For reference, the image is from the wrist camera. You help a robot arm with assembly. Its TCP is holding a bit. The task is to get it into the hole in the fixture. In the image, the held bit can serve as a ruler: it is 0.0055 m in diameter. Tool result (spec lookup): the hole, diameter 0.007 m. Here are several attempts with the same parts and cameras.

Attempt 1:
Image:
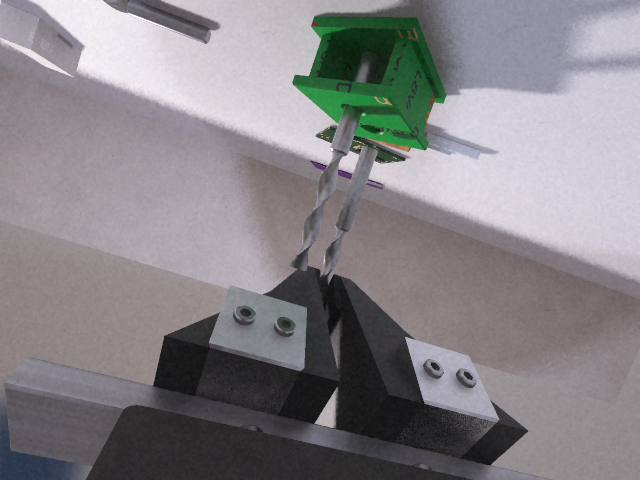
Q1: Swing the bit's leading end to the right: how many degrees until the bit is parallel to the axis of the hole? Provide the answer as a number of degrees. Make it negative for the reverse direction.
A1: 0.0
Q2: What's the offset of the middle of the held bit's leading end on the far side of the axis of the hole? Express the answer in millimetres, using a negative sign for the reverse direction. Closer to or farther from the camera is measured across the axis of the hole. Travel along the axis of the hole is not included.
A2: 3.1
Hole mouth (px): [372, 129]

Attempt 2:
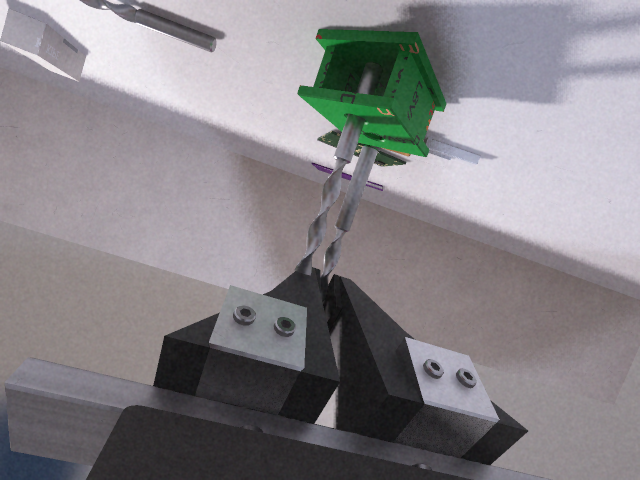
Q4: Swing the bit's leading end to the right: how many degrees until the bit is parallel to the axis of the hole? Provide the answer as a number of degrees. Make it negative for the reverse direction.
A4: 0.0
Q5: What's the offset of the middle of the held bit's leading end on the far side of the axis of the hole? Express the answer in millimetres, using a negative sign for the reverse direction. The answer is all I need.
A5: 0.0
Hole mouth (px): [374, 137]

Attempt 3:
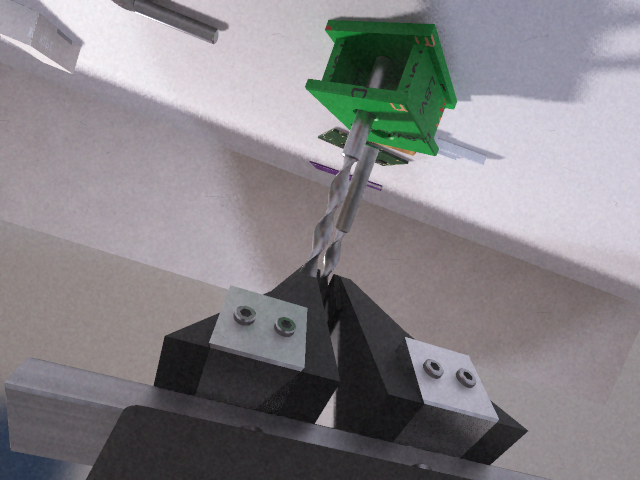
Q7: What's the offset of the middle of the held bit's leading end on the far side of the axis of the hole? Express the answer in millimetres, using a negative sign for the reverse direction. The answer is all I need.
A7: -0.3
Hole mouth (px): [382, 134]

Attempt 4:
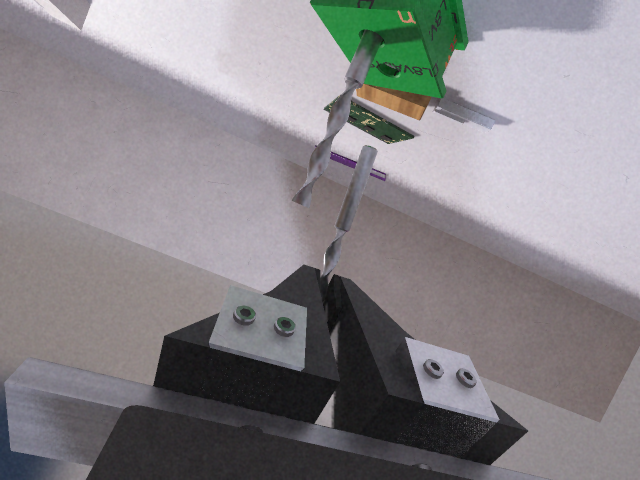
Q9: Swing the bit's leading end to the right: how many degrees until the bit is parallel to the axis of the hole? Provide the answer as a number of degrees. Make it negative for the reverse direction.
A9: 4.3
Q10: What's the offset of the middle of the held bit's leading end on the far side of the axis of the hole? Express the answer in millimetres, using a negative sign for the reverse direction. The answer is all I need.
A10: 7.7
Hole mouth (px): [388, 70]

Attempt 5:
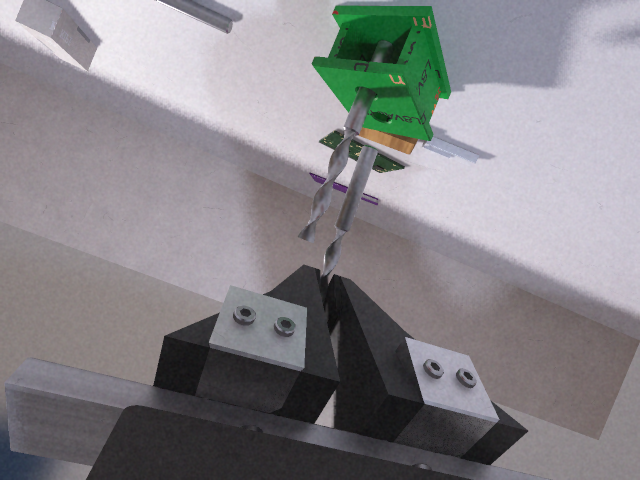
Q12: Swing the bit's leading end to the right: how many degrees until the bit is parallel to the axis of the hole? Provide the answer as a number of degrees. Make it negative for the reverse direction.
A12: 3.1
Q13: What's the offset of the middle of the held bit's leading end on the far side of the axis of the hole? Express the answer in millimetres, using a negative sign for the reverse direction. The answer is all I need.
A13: -3.6
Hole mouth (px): [381, 117]

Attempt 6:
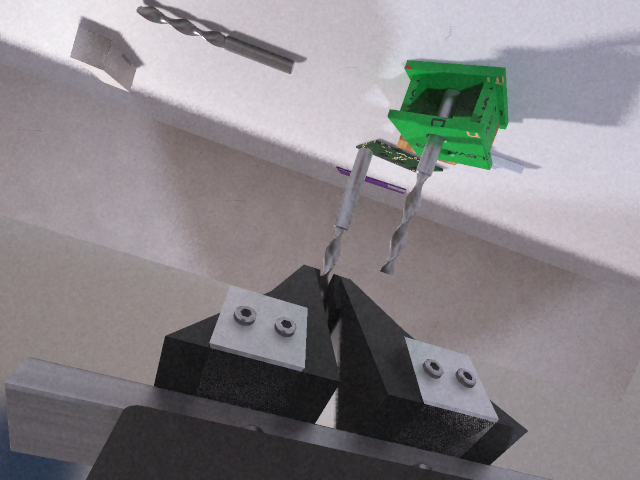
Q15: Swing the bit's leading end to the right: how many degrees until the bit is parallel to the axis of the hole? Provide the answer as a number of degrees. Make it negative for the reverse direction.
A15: 2.0
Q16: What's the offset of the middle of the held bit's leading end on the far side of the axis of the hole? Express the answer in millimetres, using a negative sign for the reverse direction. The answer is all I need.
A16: -12.9
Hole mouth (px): [444, 152]

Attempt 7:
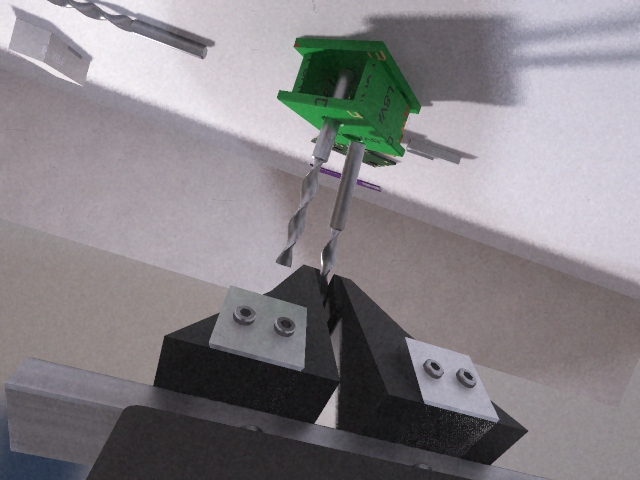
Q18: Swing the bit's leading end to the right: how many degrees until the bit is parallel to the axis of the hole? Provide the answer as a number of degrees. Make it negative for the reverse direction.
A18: 5.2
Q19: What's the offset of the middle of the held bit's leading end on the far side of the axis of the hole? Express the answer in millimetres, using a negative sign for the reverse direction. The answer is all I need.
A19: -11.7
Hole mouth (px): [352, 138]

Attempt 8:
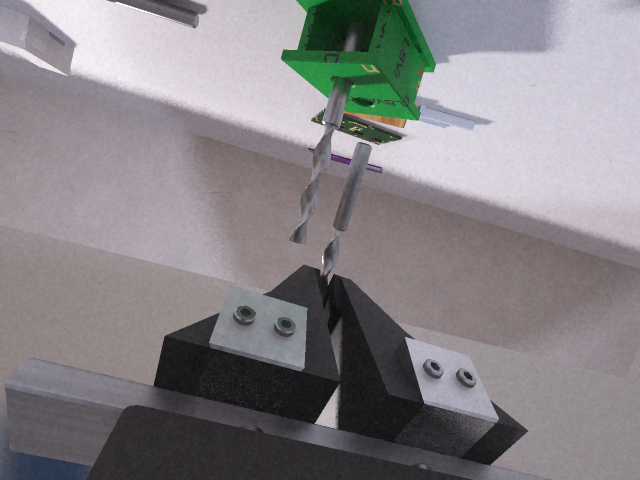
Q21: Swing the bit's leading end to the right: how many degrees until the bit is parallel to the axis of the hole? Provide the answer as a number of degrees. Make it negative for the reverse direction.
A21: -0.5
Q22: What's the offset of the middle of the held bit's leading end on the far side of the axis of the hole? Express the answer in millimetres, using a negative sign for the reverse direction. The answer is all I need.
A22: -2.0
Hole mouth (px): [363, 102]
